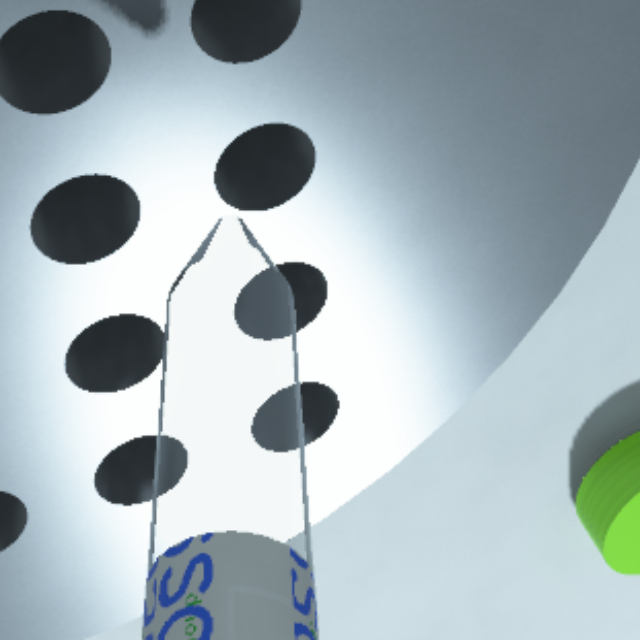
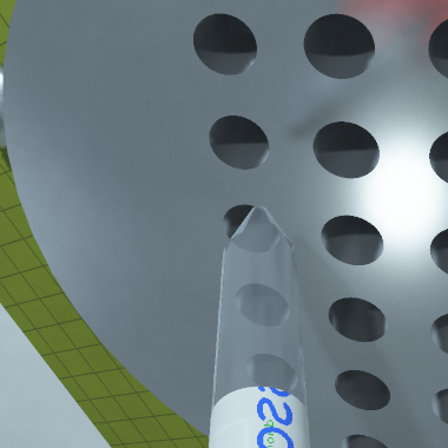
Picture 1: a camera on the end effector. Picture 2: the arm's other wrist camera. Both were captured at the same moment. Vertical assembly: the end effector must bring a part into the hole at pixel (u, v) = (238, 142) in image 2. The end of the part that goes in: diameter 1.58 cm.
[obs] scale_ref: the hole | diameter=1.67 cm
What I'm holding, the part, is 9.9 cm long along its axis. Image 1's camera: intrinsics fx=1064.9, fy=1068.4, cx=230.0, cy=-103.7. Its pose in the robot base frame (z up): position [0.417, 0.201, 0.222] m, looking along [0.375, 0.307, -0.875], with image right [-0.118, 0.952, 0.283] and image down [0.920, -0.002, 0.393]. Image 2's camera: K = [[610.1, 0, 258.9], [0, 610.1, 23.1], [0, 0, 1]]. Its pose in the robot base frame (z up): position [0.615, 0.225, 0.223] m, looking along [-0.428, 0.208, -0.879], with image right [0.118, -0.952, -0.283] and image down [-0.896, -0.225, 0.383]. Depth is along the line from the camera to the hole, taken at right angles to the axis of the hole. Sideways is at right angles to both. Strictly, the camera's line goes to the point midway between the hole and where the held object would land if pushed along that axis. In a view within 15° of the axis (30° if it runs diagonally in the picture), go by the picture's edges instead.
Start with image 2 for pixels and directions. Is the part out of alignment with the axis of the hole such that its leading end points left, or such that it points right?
left
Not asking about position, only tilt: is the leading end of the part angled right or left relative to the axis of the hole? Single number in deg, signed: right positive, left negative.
-15
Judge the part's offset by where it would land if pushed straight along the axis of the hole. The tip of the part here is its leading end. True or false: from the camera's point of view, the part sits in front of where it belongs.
False
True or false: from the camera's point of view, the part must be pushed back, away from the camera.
False
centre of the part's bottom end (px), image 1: [230, 225]
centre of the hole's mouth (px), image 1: [265, 168]
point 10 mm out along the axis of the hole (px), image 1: [286, 210]
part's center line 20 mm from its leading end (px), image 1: [230, 341]
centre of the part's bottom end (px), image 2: [259, 212]
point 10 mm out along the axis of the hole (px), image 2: [226, 165]
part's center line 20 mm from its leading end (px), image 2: [259, 278]
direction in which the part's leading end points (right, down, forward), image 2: [0.00, -0.40, 0.91]
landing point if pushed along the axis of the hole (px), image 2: [278, 168]
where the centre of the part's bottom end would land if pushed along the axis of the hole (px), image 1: [197, 149]
